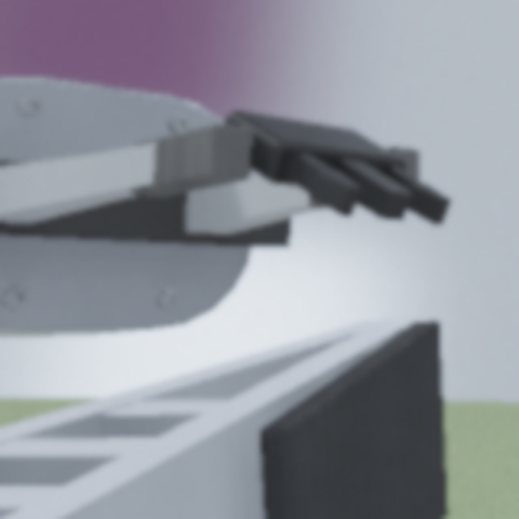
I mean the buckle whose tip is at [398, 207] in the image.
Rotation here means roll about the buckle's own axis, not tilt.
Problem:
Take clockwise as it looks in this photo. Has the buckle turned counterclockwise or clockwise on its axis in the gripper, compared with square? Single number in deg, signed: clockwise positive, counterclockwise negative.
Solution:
2
